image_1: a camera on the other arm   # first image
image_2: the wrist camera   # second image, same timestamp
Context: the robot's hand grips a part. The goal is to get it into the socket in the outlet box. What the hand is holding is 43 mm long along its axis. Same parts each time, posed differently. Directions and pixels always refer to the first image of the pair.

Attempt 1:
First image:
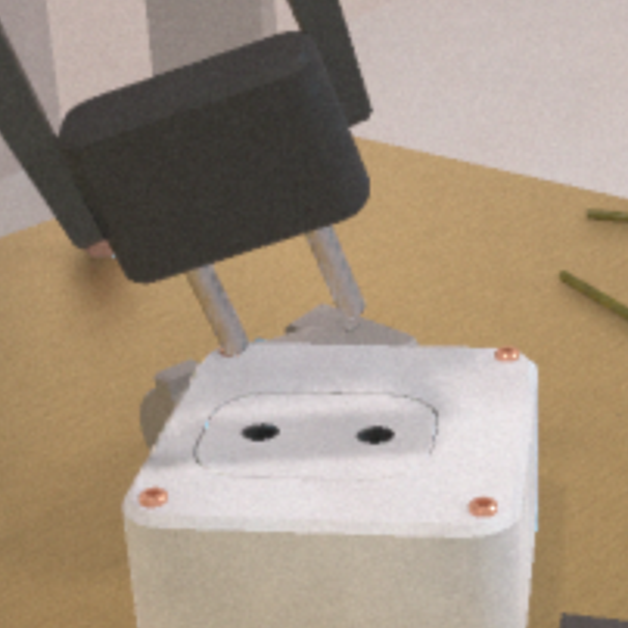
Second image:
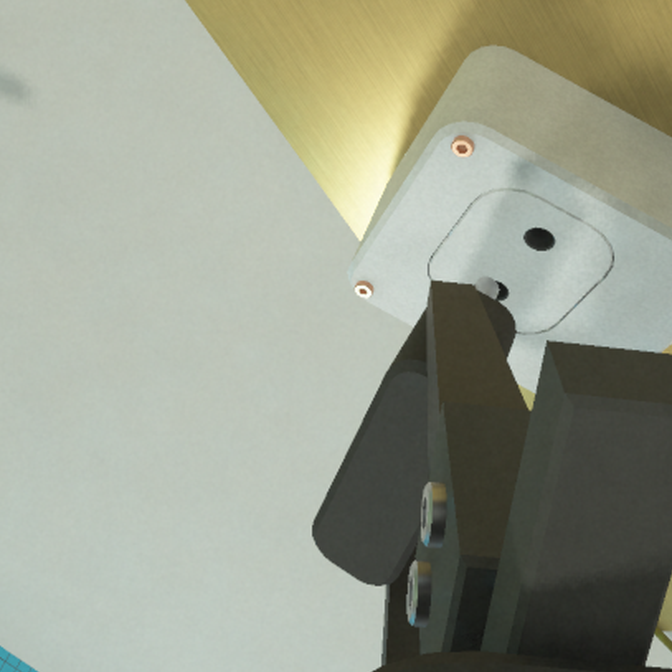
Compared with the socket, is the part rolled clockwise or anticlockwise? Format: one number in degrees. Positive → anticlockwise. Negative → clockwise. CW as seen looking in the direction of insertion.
8
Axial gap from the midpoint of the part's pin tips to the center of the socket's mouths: 21.4 mm

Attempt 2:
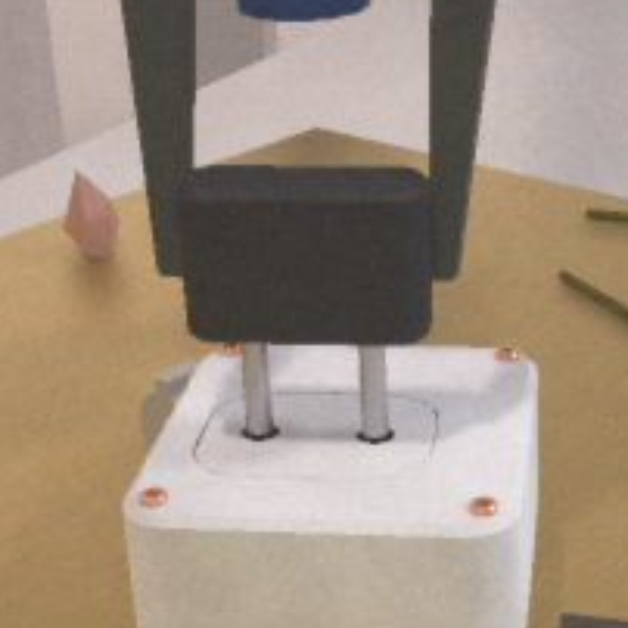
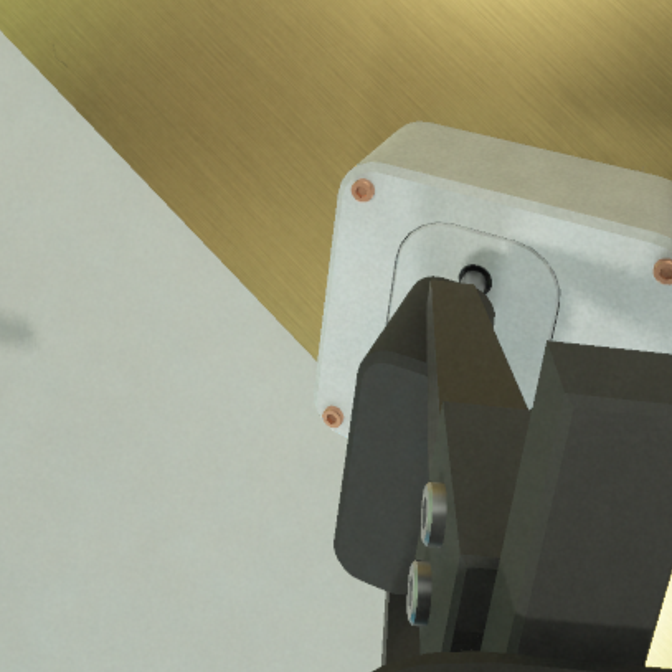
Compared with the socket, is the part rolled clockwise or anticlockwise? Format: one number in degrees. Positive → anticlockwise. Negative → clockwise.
0
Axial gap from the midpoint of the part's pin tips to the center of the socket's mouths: 0.2 mm
